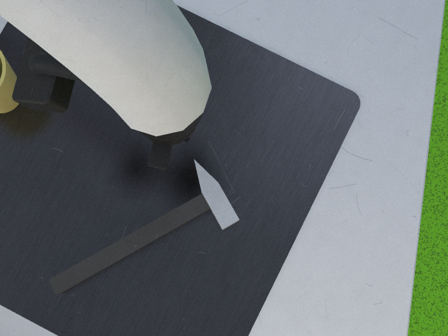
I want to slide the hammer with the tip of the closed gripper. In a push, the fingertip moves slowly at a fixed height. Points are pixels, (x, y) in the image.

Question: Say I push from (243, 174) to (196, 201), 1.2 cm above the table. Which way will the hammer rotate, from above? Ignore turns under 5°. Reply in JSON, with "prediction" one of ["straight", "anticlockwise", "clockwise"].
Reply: {"prediction": "anticlockwise"}
